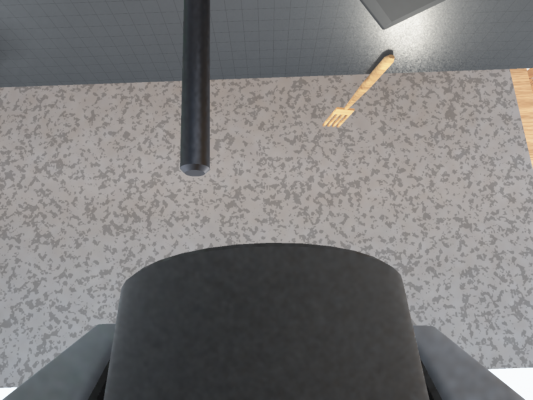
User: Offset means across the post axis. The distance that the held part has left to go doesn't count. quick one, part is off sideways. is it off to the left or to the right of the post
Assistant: to the right
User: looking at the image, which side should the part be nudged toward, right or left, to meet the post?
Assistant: left
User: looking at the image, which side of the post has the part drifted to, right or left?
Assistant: right
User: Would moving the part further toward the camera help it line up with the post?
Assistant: No
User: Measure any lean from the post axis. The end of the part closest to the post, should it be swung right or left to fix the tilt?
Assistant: It should be swung left.
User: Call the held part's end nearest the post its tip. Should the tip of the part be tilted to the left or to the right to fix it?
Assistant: The tip should be tilted to the left.
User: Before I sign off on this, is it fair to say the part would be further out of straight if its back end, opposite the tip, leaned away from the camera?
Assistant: No
